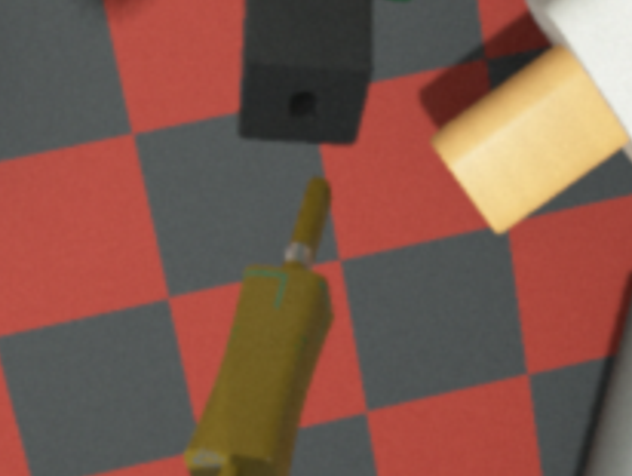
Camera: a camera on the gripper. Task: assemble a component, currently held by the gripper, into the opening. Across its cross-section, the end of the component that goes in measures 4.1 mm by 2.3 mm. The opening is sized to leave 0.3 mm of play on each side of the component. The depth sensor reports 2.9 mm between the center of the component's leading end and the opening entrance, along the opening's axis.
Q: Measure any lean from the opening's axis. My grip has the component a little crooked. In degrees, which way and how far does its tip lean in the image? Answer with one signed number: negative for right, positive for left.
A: -12.1°
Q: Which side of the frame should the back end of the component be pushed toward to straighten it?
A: Right
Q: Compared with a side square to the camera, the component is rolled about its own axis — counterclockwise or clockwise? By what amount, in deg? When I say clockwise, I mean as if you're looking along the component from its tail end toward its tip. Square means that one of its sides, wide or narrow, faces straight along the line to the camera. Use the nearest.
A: Hard to tell from this view: somewhere between 1.0° counterclockwise and 31.0° counterclockwise. A closer look or another angle would help.
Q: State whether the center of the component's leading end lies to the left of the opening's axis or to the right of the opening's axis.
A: Right
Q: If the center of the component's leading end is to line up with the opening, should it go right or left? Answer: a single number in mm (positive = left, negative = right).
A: 1.9
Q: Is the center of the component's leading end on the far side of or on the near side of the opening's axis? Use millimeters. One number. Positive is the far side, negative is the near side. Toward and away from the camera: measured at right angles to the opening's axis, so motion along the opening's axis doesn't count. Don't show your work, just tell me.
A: 10.6
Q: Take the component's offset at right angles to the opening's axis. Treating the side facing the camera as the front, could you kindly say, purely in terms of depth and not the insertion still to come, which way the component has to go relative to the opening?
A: Toward the front
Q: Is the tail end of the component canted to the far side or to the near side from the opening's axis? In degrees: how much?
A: Near side, 10.4°
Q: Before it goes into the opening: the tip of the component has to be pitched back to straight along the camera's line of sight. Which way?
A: Toward the lens
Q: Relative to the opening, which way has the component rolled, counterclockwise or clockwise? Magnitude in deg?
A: Can't tell exactly from this view: somewhere between 7.0° clockwise and 23.0° counterclockwise. I'd look again from closer, or from another side.
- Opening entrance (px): (303, 106)
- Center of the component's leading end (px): (320, 189)
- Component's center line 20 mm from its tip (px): (273, 350)
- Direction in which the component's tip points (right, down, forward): [0.23, -0.70, 0.68]
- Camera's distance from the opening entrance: 13.9 cm
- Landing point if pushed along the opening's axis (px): (321, 165)
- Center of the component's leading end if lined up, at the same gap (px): (302, 131)
